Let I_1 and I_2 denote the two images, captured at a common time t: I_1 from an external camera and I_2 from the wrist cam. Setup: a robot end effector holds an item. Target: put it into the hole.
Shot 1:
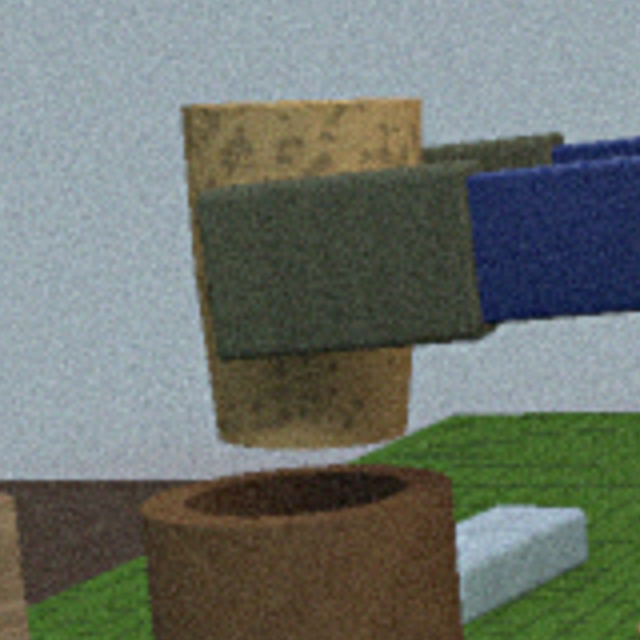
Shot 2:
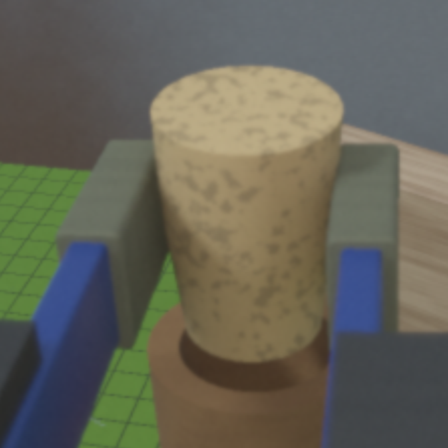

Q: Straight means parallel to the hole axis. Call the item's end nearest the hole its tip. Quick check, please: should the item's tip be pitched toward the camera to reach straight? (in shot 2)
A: Yes
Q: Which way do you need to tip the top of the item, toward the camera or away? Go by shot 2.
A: away
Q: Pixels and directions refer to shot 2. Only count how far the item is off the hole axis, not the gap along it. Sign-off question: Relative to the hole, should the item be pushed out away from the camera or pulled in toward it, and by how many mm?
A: Out away from the camera, 2.8 mm
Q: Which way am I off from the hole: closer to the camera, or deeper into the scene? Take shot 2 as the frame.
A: Closer to the camera.
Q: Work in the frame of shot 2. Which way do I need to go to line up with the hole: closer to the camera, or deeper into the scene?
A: Deeper into the scene.
